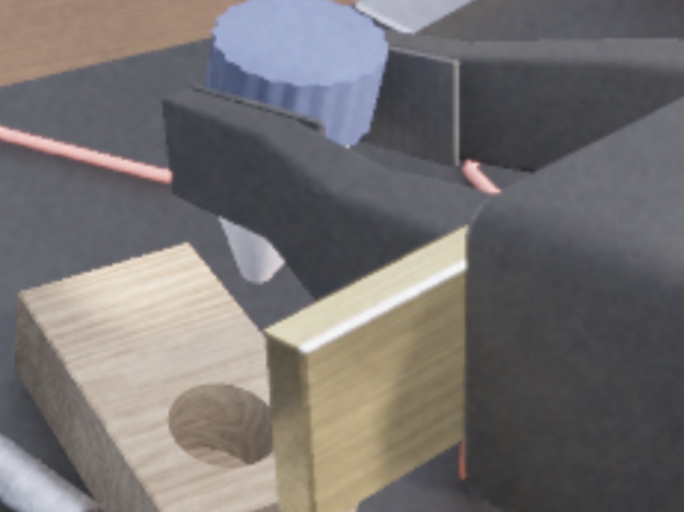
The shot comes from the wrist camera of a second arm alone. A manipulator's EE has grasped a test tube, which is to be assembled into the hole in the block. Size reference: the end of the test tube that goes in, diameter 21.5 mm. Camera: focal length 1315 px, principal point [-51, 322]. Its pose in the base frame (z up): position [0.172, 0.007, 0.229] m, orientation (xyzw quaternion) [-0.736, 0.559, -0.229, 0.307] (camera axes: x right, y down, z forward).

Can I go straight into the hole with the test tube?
Yes. It's lined up and straight, so guide it straight in.
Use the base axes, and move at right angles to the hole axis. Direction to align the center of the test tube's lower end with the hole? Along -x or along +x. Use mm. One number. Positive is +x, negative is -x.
-0.4
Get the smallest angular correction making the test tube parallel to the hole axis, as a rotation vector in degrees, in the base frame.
[1, -1, 0]
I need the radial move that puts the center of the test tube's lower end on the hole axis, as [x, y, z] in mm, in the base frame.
[-0.4, -0.1, 0.0]
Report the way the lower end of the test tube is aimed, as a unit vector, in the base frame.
[-0.02, -0.02, -1.00]
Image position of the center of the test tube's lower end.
[255, 272]
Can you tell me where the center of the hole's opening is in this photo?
[223, 424]
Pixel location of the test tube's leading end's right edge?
[270, 275]
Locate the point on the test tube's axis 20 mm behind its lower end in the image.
[272, 184]
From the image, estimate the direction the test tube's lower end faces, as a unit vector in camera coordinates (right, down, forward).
[0.02, 0.73, 0.69]
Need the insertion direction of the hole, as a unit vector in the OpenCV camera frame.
[0.01, 0.71, 0.71]
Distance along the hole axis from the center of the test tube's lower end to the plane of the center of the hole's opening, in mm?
41.6 mm
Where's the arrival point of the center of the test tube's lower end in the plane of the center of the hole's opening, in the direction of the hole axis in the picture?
[223, 422]
